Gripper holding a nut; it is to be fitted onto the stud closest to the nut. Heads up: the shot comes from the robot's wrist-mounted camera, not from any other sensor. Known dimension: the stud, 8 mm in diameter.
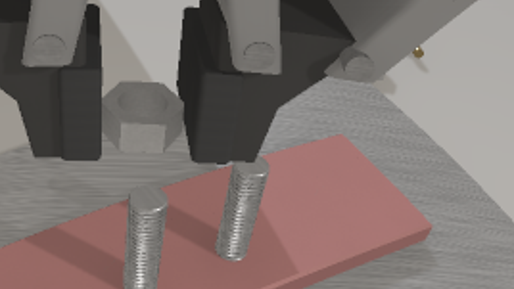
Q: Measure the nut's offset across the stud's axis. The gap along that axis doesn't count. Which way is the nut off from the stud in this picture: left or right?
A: left
